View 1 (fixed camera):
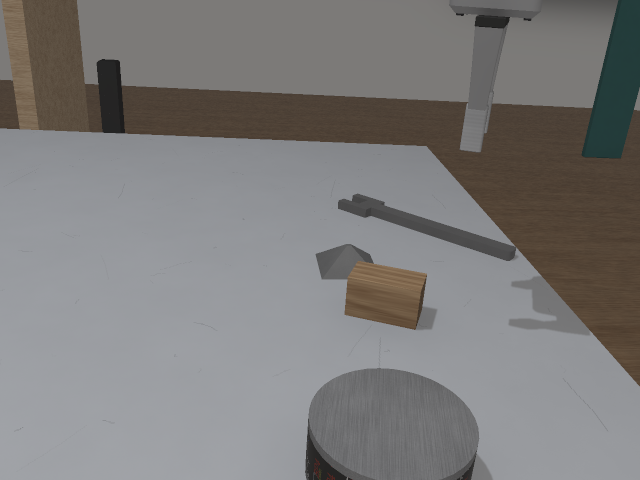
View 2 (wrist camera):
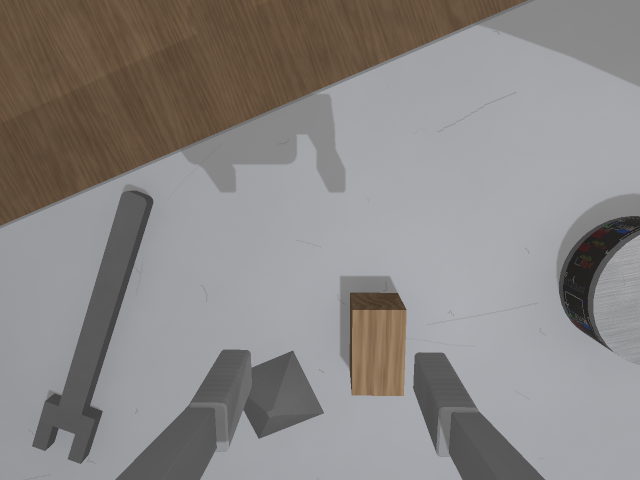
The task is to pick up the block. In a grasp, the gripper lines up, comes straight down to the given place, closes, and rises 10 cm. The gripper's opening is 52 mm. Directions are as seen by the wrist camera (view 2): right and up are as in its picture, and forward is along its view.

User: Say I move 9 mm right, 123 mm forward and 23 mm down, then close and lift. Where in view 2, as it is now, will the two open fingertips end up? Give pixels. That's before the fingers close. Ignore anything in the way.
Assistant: [299, 342] and [381, 343]

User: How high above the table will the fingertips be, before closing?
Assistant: 20 mm

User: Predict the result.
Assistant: A finger hits the block on the way in.
